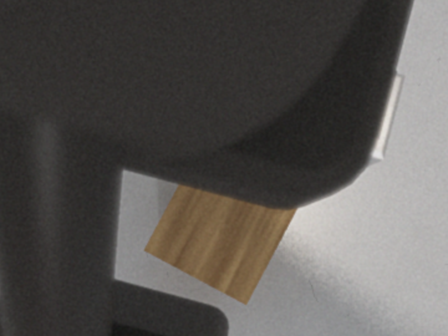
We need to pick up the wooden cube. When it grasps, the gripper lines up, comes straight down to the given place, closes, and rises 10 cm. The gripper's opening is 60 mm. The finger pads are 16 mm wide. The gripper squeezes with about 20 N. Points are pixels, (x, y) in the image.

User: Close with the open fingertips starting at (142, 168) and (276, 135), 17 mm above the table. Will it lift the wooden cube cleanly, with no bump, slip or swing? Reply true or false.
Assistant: false
